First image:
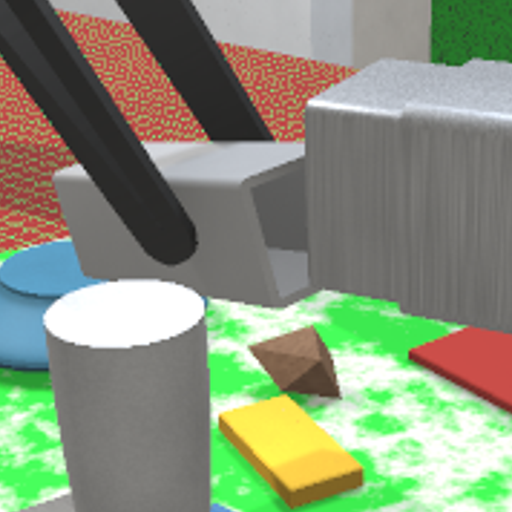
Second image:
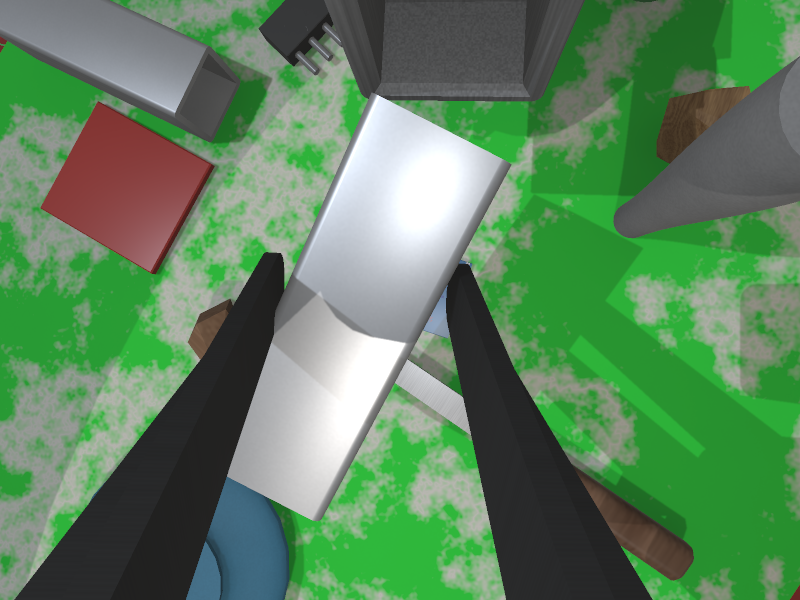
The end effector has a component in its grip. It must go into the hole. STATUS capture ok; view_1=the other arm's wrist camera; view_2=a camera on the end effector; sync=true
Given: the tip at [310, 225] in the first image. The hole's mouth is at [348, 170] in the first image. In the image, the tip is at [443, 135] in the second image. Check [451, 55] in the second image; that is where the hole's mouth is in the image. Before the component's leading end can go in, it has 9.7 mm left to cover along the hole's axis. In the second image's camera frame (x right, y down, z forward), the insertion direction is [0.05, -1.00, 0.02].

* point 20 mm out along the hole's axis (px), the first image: [264, 157]
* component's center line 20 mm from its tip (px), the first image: [259, 220]
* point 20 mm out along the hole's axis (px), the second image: [445, 161]
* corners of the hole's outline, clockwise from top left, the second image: [354, 5], [552, 4], [522, 92], [380, 91]
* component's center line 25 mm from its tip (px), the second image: [393, 238]
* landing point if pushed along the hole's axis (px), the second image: [446, 90]
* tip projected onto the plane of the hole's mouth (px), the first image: [350, 231]
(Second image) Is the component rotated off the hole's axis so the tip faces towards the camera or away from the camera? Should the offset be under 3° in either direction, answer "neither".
towards
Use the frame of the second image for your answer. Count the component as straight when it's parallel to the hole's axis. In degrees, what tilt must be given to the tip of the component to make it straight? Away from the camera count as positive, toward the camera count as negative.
+16°
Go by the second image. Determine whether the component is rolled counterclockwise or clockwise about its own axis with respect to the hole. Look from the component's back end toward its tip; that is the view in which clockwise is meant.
clockwise
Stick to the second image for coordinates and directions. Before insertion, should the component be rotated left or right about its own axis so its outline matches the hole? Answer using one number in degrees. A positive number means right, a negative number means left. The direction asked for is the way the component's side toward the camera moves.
-2
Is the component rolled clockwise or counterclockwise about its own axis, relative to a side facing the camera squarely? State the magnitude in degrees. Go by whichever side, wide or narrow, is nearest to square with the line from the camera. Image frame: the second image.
4° counterclockwise
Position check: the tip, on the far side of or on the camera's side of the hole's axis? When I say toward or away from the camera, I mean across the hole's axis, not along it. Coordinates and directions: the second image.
far side
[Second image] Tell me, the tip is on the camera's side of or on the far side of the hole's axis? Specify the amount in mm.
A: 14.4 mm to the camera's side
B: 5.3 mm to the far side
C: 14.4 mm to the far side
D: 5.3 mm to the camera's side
C
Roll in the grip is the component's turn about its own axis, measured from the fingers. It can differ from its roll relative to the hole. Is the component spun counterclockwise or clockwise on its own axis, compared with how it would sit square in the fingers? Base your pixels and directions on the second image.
counterclockwise
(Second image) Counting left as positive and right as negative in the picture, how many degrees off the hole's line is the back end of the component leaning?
25°
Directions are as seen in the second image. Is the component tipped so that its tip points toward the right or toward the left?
Its tip points toward the right.
